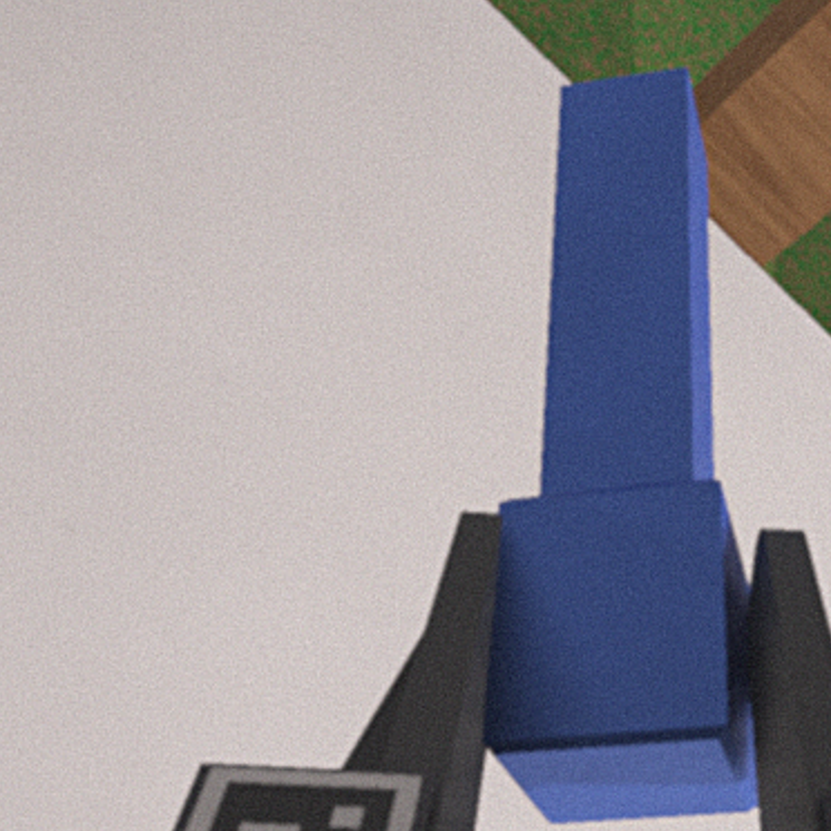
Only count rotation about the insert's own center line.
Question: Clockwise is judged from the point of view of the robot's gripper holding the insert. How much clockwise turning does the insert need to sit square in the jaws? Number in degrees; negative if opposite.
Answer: +14
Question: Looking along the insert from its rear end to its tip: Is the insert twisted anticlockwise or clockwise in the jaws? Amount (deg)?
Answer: Anticlockwise, 14 degrees
